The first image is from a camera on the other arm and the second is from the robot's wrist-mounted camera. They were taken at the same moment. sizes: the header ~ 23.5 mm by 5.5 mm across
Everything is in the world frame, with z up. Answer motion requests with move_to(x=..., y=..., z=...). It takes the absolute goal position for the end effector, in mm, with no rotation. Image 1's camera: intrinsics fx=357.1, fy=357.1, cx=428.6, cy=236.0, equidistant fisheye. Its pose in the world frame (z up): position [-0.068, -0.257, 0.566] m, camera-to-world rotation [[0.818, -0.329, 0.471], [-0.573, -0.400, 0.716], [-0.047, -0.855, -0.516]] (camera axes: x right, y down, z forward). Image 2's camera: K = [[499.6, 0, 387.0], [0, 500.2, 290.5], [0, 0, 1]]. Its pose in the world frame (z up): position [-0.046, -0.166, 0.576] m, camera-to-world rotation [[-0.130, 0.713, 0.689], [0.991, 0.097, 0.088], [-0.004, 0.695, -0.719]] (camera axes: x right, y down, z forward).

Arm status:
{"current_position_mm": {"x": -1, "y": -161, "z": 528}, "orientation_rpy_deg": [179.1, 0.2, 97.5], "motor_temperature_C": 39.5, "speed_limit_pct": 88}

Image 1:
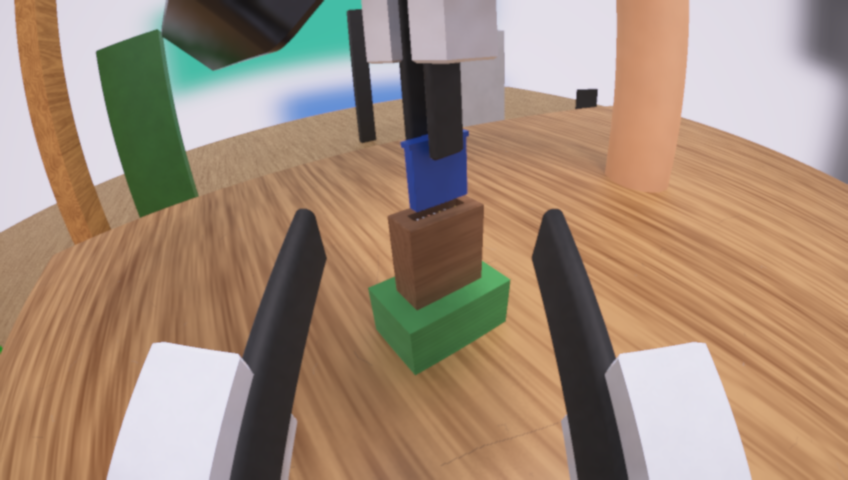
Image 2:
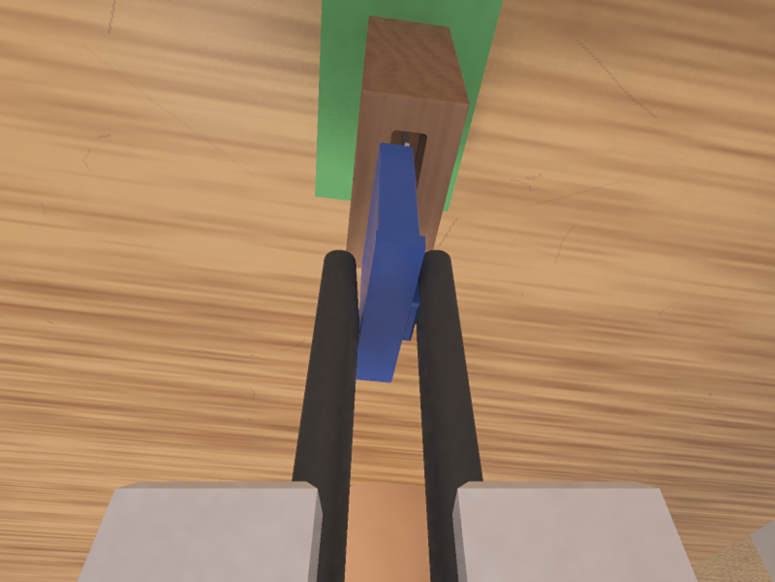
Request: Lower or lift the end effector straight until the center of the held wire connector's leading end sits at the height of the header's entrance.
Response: move_to(x=-1, y=-161, z=524)
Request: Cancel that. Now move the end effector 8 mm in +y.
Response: move_to(x=-1, y=-153, z=528)
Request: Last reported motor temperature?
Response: 39.5 C
